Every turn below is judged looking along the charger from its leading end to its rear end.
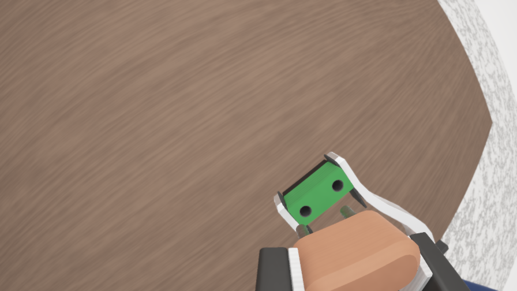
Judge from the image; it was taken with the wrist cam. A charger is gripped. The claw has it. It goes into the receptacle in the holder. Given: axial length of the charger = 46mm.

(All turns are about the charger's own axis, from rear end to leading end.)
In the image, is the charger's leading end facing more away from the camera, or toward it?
Away
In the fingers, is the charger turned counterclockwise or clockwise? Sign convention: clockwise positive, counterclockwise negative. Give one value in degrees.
22
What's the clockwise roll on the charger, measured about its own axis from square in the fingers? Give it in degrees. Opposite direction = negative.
22
